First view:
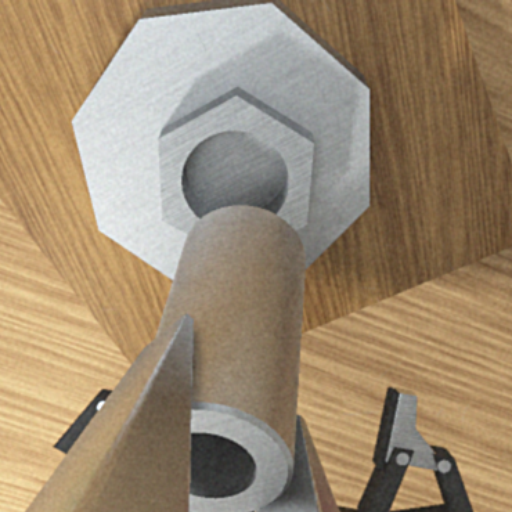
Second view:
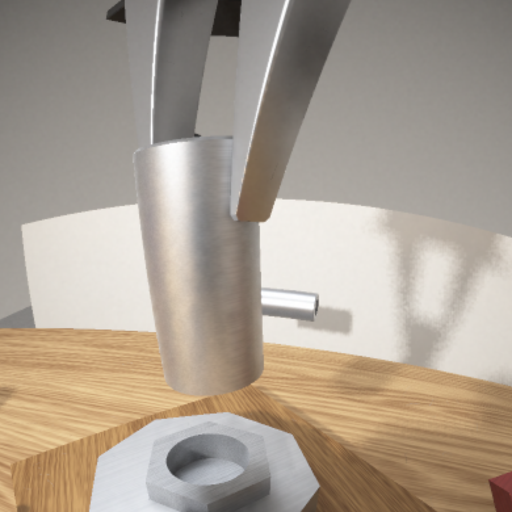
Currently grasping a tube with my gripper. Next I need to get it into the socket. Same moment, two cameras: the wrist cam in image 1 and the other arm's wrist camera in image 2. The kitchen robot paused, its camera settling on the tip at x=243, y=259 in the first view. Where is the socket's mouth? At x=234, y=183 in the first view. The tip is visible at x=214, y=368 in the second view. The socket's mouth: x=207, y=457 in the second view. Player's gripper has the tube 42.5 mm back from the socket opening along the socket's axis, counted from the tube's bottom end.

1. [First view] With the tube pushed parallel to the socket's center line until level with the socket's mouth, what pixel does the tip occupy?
x=247, y=197
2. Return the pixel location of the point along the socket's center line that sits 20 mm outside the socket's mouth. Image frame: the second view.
x=205, y=416
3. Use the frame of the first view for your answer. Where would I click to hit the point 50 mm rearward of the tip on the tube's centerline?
x=222, y=378
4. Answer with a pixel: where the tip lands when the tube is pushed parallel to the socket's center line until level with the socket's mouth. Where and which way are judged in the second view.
x=218, y=463
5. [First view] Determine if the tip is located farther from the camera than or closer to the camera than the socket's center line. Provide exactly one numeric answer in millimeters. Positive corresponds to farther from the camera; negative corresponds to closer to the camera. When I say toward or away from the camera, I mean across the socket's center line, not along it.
4.7
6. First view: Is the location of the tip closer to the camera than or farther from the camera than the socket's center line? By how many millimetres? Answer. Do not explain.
farther, 4.7 mm
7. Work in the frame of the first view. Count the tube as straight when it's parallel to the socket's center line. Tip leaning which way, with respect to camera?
Toward the camera.
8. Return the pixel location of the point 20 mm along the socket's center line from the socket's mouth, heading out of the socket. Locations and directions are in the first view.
x=232, y=209
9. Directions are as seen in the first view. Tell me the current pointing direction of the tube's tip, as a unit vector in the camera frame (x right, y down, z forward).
[0.12, -0.64, 0.76]
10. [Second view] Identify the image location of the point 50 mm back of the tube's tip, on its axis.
x=200, y=226
